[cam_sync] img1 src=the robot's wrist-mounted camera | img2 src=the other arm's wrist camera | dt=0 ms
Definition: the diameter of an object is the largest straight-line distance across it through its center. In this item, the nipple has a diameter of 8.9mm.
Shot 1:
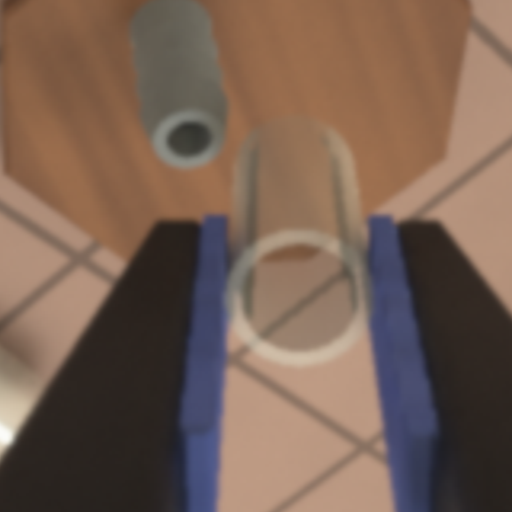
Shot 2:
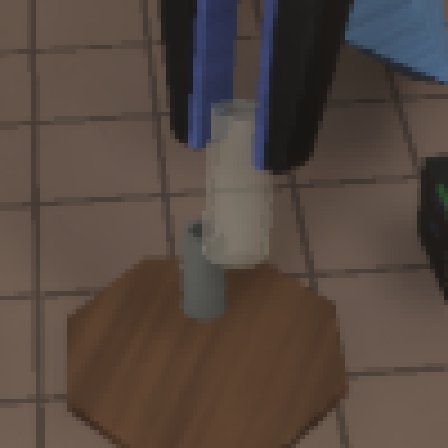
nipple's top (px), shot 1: (189, 139)
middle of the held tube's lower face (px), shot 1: (293, 171)
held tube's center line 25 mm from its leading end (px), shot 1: (299, 286)
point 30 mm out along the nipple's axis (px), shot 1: (230, 375)
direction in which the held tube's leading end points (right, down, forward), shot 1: [0.00, -0.23, 0.97]
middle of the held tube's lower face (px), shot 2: (234, 255)
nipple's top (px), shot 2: (202, 230)
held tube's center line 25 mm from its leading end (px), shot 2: (244, 122)
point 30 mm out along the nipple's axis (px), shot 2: (200, 100)
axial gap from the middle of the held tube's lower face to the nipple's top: 2.0 mm
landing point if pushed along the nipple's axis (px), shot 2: (234, 263)
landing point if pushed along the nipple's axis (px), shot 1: (290, 158)
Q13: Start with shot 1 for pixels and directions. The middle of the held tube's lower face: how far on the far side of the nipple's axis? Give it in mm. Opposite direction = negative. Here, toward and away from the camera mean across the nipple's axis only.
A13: 5.0
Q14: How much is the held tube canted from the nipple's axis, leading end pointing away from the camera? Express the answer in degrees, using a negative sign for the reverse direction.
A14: 19
